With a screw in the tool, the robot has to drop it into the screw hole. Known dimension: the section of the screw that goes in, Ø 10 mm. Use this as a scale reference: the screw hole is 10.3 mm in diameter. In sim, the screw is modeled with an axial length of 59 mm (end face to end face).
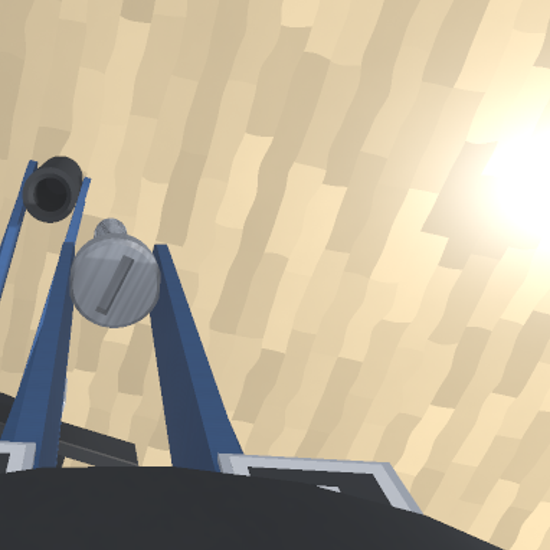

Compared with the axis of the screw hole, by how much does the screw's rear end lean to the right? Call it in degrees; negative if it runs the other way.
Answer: 1
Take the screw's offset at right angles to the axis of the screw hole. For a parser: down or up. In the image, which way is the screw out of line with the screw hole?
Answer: down
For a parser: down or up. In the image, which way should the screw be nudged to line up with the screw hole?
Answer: up
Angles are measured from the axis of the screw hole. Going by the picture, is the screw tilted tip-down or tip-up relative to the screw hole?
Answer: tip-down
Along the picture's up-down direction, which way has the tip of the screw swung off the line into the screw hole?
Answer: Downward
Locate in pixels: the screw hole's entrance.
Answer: [49, 195]
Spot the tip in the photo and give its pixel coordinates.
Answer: [110, 233]
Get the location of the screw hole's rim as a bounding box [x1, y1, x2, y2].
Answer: [32, 178, 66, 212]
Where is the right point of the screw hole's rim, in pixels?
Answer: [66, 195]
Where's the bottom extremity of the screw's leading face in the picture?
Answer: [109, 249]
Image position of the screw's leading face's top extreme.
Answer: [111, 218]
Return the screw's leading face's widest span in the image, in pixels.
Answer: 32 px
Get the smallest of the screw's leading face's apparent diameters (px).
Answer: 31 px
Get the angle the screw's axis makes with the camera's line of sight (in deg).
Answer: 10 degrees
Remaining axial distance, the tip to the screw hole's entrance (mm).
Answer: Unclear from nearly end-on: about 0 to 9 mm. A side view would help.
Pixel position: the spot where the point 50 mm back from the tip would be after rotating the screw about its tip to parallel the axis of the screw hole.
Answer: [110, 283]
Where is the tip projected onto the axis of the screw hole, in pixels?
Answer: [49, 196]
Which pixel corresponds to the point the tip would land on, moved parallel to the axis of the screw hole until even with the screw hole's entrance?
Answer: [110, 233]
